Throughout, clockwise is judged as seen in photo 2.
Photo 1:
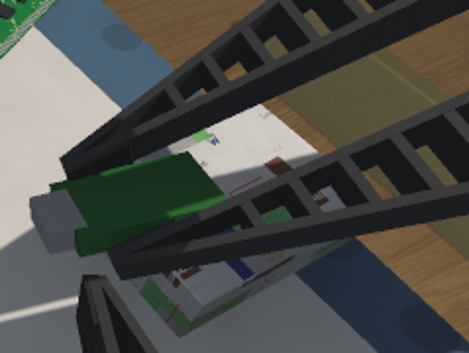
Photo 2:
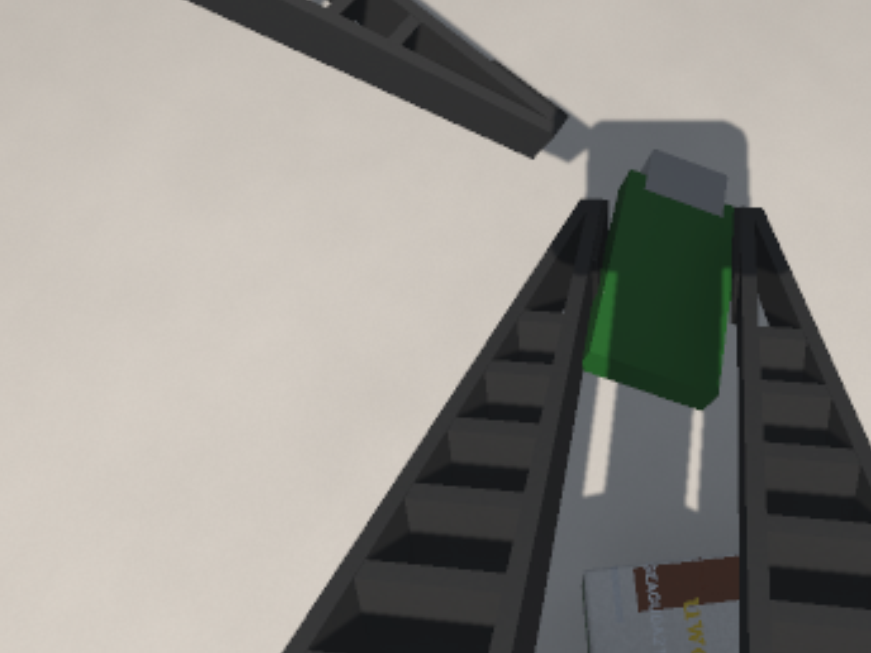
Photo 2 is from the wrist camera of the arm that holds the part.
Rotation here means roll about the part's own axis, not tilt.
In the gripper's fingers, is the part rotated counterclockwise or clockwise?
Clockwise

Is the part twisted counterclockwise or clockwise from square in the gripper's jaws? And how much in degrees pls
Clockwise, 21 deg
